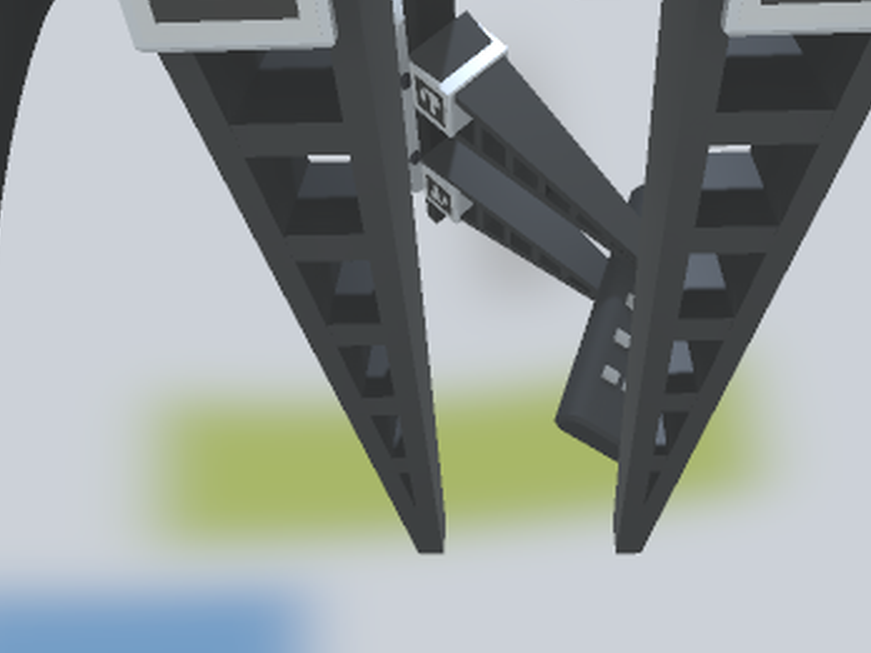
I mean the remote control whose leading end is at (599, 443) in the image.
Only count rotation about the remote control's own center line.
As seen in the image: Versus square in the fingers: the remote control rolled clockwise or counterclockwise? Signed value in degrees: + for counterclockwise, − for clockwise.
-31.6
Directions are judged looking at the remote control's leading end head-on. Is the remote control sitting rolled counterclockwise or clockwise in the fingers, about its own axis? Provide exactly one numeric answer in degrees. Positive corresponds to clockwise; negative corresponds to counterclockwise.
+31.6
